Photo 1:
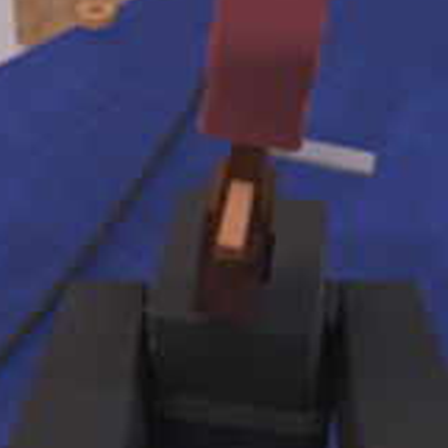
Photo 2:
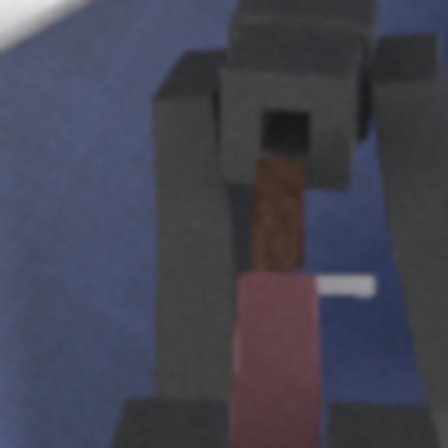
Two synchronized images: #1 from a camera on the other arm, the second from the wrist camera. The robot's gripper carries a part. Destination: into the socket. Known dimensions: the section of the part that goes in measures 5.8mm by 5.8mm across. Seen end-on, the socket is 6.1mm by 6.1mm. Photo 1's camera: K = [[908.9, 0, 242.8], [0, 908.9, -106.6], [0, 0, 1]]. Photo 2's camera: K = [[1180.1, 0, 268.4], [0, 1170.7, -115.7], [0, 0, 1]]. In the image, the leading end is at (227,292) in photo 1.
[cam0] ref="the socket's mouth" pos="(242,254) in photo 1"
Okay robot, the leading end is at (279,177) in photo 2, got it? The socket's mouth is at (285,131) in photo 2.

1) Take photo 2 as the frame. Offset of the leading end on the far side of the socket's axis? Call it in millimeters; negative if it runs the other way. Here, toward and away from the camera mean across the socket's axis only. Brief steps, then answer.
Photo 2: leading end at (279,177), socket at (285,131)
Photo 1: leading end at (227,292), socket at (242,254)
Let g be the gap along the axis, d the offset away from photo 2's camera, and s the offset to the right in photo 2
s ≈ 0.7 mm
In photo 2 it looks 5.6 mm out along the axis: 0.54 g + 0.84 d = 5.6
In photo 1 it looks -3.2 mm out along the axis: 0.63 g - 0.71 d - 0.3 s = -3.2
Solving: g = 1.6 mm, d = 5.6 mm
So: 5.6

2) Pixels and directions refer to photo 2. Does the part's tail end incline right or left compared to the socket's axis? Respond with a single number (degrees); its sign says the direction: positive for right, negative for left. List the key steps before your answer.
Leading end at (279,177)
30 mm back along its center line: (277,352)
If it were straight, that would be at (235,348)
The difference has a component of 41.4 px right
At about 10.2 px/mm, that's 41.4 / 10.2 = 4.1 mm
Its tail end leans asin(4.1 / 30) = 8° that way, so its leading end points left
So: 8
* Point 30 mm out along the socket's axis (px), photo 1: (233,10)
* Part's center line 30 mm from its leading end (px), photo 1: (267,45)
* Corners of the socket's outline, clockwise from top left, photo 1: (217,226), (276,233), (268,284), (206,276)
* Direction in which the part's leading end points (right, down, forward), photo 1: [-0.11, 0.86, 0.51]
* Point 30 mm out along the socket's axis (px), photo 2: (242,292)
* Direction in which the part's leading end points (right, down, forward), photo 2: [0.02, -0.34, 0.94]
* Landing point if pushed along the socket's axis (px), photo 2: (281,170)
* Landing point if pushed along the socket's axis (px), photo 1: (227,303)
